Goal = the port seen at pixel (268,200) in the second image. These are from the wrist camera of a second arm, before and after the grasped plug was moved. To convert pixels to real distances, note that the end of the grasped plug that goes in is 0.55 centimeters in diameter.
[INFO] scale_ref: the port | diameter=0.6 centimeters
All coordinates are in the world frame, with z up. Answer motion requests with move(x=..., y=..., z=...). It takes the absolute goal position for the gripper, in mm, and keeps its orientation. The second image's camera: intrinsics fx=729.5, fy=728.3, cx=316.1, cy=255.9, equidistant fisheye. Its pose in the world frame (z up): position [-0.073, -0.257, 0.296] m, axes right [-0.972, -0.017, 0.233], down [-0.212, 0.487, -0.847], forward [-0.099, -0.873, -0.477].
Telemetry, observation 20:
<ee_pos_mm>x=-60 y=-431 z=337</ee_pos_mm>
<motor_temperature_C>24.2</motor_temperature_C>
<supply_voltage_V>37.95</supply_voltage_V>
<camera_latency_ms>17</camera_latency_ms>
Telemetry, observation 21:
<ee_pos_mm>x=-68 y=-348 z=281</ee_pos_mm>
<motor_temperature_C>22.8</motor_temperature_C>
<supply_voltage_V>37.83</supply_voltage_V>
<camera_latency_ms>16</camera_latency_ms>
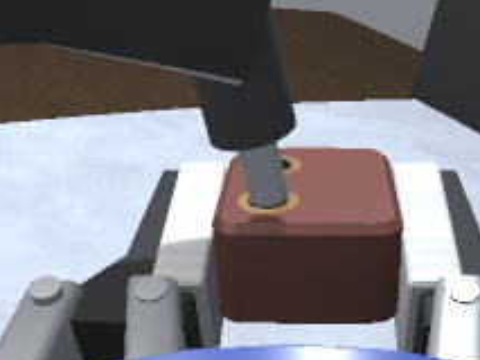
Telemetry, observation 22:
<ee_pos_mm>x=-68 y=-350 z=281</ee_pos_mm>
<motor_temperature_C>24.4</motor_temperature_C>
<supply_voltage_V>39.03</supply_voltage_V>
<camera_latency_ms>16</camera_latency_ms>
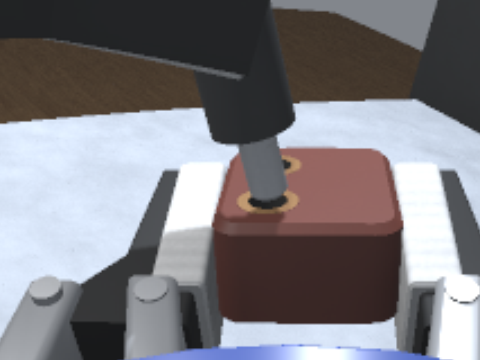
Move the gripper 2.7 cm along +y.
move(x=-68, y=-323, z=281)
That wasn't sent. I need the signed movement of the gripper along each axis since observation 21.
x=0 y=-2 z=0
